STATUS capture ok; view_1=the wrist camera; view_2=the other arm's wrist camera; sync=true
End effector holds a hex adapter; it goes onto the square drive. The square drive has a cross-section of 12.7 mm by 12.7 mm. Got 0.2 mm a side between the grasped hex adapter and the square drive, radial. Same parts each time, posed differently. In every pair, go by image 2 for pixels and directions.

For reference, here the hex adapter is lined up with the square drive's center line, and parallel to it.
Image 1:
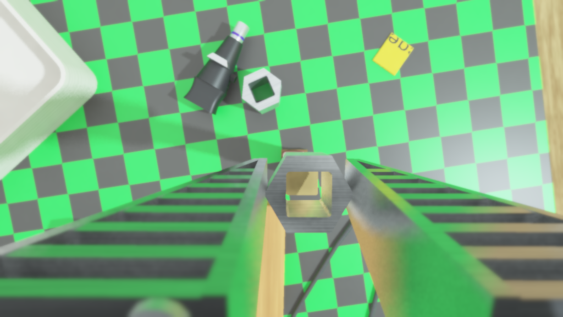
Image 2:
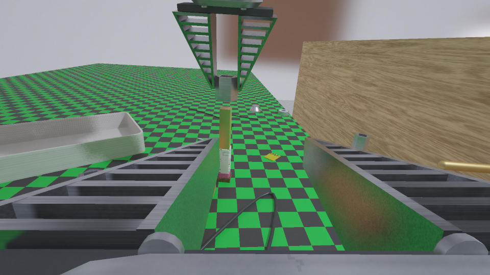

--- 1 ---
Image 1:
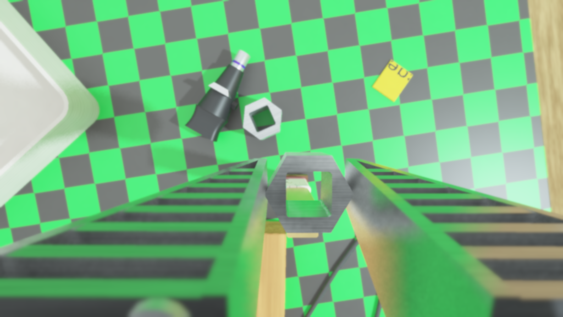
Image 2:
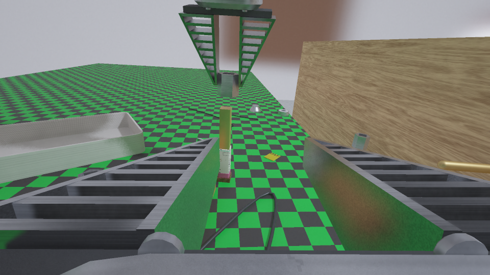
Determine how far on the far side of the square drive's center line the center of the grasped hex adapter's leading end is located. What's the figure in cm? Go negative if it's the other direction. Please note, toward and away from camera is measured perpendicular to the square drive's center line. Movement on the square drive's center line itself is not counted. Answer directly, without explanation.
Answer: 1.7
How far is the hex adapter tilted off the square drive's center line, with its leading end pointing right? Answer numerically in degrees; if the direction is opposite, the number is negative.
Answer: -0.4
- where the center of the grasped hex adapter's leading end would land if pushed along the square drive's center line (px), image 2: (227, 104)
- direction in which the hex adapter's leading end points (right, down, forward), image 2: [-0.07, 0.92, 0.39]

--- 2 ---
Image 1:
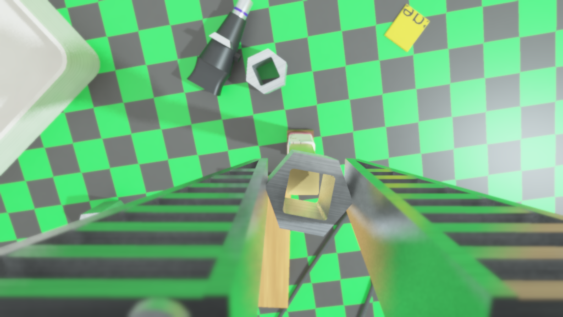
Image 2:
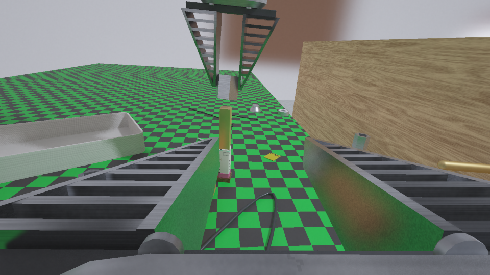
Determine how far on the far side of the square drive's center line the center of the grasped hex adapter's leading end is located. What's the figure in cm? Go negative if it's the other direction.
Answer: 0.2
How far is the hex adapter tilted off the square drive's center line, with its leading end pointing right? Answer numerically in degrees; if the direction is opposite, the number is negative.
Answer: -3.4
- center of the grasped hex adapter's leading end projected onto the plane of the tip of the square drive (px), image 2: (226, 107)
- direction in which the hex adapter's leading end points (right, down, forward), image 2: [-0.11, 0.96, 0.26]

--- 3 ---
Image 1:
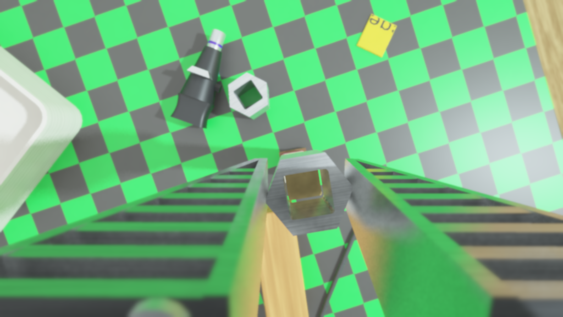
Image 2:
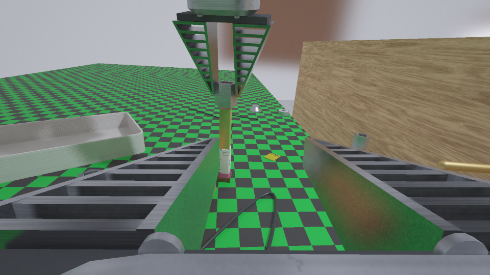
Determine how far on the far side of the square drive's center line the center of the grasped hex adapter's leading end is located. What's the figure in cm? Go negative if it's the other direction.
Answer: 0.0
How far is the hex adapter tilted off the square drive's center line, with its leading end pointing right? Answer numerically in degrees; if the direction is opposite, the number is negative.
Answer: 0.0
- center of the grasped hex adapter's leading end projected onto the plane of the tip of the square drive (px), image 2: (225, 107)
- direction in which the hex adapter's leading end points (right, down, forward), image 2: [-0.06, 0.92, 0.39]

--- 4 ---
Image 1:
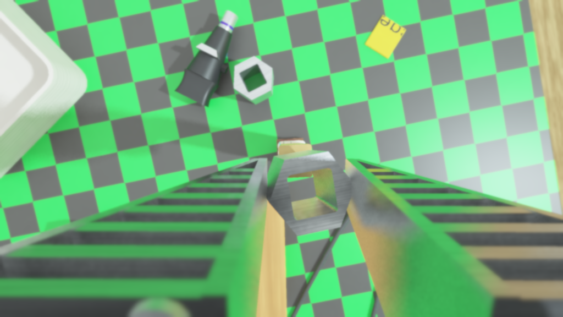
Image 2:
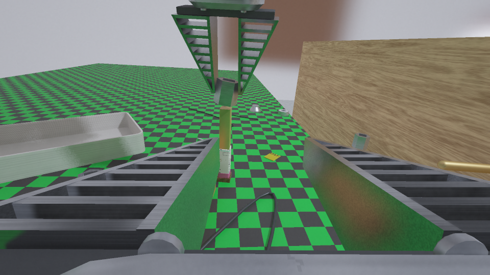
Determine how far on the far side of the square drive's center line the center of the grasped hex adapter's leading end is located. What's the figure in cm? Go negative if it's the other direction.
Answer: -0.7
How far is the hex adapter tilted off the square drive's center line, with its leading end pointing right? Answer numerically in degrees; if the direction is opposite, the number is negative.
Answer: -8.4
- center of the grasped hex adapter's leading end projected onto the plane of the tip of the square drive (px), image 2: (224, 109)
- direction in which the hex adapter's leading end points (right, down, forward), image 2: [-0.21, 0.90, 0.39]
